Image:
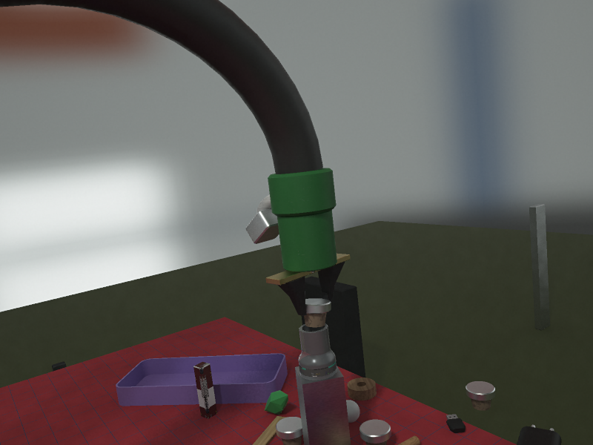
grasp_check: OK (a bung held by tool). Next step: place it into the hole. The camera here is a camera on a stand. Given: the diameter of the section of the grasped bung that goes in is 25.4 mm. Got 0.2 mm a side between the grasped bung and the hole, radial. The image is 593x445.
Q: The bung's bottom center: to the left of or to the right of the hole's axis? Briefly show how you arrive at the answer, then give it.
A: Bottom at [315, 324], hole at [313, 327]
Gap along the axis ≈ 1.5 mm
Pushed straight in, it lands at [315, 326]
Its miss has a component of 2.1 px right
Scale that way ≈ 0.9 px/mm
Offset = 2.1 / 0.9 = 2.3 mm
=> right
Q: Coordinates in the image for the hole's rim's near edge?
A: [313, 331]
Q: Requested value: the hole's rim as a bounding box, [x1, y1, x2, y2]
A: [301, 322, 324, 331]
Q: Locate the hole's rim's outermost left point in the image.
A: [301, 328]
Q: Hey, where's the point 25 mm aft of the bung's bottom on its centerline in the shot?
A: [314, 302]
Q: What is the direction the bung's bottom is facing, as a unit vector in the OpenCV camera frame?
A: [0.02, 1.00, 0.05]
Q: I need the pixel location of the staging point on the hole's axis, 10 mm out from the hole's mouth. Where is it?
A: [312, 318]
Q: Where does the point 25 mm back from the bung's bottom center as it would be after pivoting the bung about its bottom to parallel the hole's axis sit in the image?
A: [312, 303]
